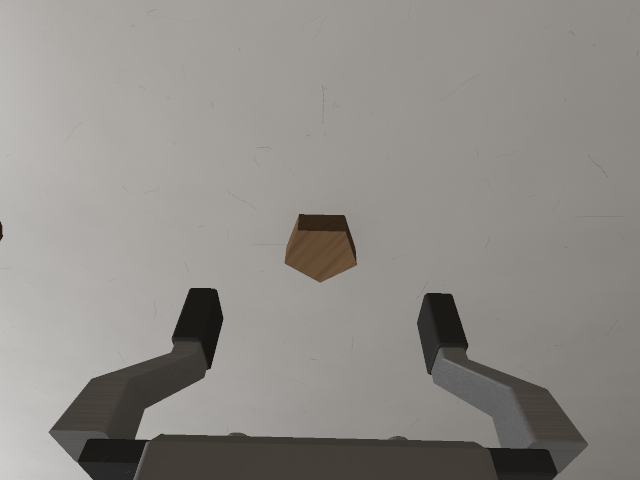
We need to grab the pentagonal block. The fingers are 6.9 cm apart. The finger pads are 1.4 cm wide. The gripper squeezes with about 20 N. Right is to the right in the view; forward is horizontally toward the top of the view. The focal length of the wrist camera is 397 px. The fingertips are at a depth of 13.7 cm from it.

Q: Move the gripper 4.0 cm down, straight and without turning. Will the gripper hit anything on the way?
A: No.

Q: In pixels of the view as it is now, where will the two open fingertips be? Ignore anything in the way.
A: [240, 231] and [403, 234]
